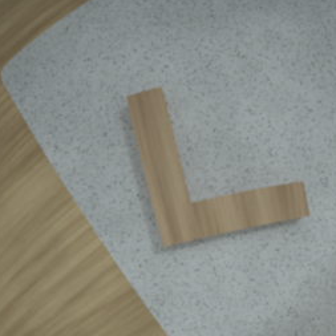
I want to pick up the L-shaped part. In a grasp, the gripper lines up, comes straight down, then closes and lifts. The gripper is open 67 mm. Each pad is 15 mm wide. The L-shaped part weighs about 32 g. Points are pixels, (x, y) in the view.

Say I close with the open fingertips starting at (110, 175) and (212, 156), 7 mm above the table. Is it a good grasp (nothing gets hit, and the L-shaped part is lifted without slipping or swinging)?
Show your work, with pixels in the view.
Way in: clear.
The fingers overlap it by 7 mm from their tips.
Width at the pads: 23 mm
Once gripped, the pads press on it head-on.
Weight: about 32 g
Center of mass: (199, 182), 27 mm horizontally from the middle of where it's gripped
The pads can hold that.
Answer: Yes
